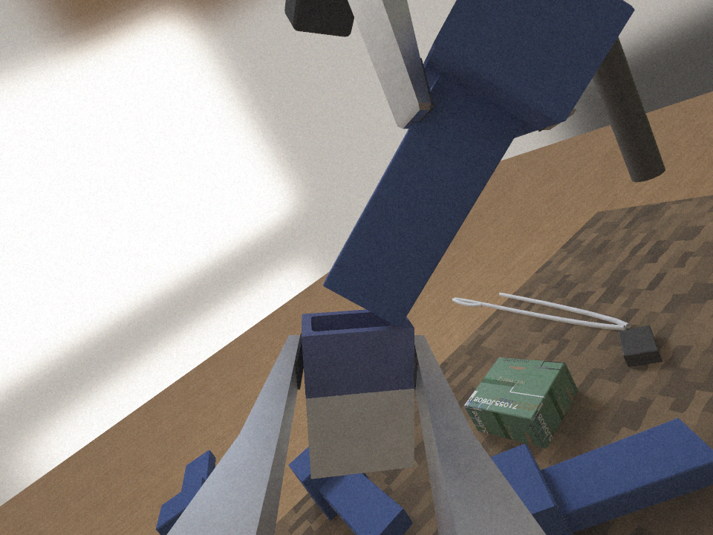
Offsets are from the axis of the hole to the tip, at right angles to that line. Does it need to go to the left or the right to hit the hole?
left

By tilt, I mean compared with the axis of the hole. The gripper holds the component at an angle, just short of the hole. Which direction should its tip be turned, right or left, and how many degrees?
Right, 31 degrees

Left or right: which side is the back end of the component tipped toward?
Right

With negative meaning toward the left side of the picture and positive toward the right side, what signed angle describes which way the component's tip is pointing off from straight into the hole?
-31°

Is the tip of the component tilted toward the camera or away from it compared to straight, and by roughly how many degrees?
Toward the camera, 2°

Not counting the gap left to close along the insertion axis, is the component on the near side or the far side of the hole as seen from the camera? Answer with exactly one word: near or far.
near

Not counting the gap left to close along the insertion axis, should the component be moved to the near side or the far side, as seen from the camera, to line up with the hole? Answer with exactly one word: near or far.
far

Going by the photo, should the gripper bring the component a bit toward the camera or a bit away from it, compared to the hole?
A bit away from the camera, 3 mm.
